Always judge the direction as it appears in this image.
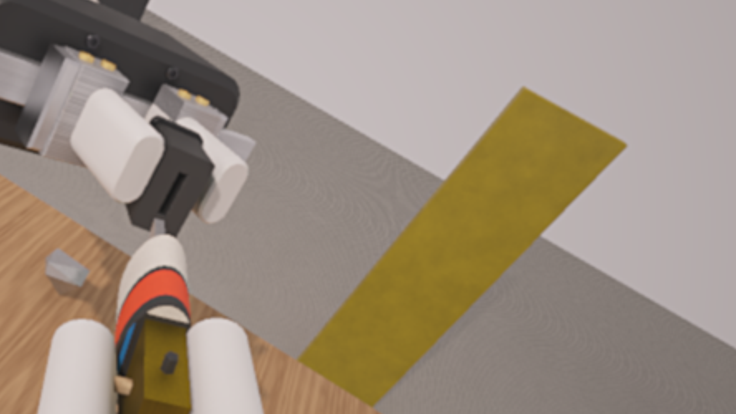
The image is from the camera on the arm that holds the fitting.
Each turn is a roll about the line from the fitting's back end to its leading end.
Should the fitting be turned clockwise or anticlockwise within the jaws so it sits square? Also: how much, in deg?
anticlockwise, 16°

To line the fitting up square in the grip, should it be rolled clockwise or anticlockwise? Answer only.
anticlockwise
